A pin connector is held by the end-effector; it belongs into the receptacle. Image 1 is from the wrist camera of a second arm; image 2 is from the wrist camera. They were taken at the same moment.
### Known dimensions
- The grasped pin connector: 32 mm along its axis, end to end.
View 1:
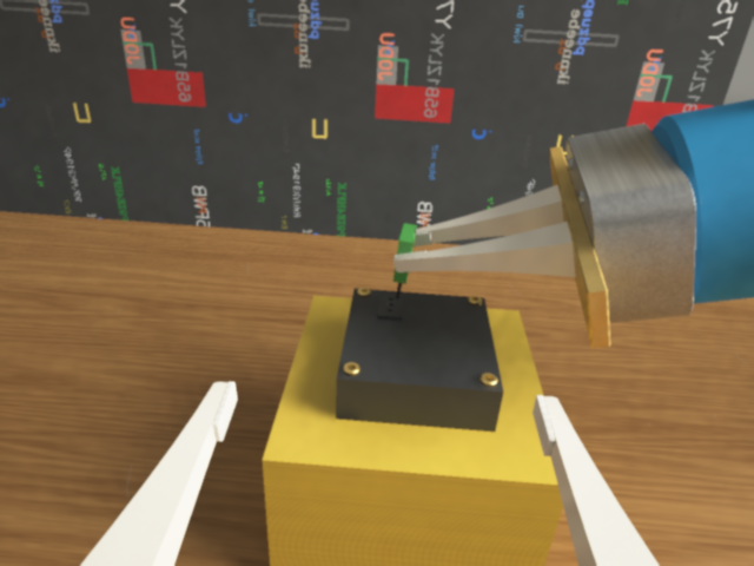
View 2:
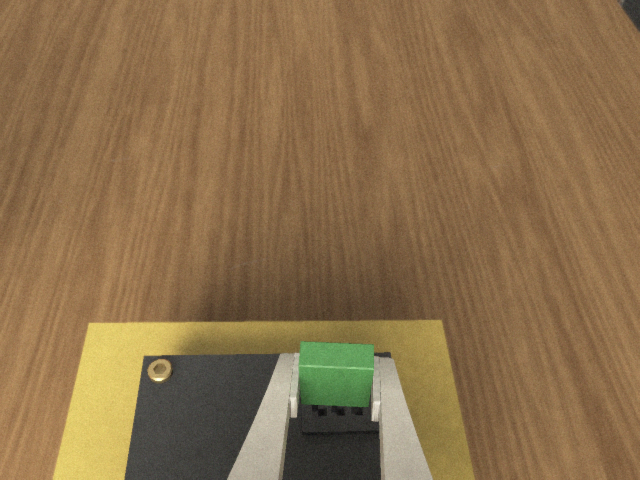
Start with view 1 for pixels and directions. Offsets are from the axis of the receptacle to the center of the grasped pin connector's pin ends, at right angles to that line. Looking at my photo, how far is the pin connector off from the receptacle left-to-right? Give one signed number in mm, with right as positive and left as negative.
+3 mm
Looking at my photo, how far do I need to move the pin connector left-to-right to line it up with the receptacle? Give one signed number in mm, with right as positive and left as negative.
-3 mm
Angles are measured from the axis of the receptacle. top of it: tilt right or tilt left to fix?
left
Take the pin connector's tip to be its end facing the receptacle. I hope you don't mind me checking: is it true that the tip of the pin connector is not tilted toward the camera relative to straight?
Yes
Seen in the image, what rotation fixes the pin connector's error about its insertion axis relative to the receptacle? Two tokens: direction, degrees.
anticlockwise 6
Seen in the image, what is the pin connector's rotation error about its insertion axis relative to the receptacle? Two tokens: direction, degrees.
clockwise 6
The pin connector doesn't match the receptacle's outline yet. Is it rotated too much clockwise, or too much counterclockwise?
It's rotated too much clockwise.
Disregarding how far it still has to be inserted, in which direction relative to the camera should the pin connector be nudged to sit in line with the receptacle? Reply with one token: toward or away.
away
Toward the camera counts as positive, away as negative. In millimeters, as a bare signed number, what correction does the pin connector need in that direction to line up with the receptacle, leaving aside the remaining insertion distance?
-3
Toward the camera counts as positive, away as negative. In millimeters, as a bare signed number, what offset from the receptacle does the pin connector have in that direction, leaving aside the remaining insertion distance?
3
